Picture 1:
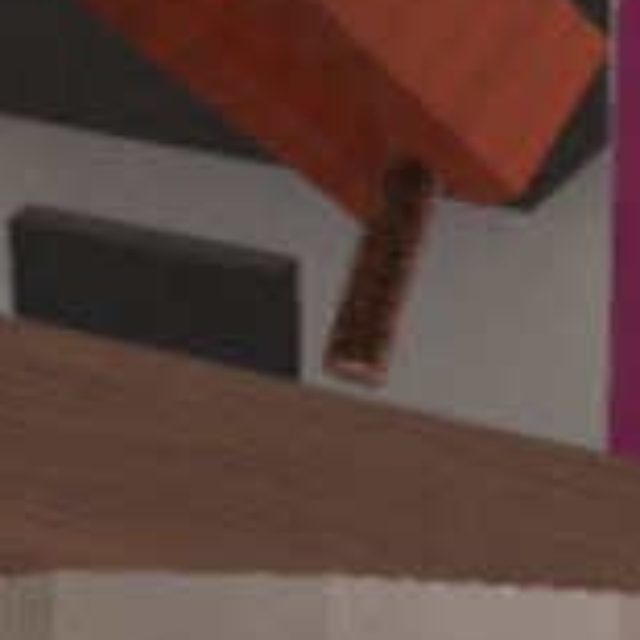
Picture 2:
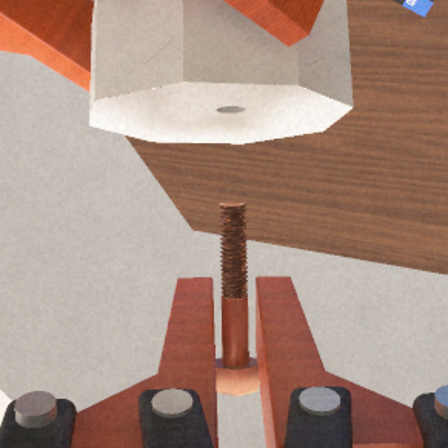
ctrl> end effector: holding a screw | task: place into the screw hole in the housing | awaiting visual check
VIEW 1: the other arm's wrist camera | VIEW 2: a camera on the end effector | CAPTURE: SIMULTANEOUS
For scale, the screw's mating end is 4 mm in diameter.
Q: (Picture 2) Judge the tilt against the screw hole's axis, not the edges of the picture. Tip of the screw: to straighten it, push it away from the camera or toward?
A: Away

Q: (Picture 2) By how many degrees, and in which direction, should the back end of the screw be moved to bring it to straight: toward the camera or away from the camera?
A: 16°, toward the camera

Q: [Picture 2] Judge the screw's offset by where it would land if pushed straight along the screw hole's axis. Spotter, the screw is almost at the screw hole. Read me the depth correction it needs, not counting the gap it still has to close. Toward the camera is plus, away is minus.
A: +5.1 mm

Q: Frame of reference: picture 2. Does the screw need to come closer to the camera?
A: Yes.

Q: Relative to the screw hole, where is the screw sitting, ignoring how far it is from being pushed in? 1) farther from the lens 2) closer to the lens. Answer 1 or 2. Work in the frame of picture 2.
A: 1
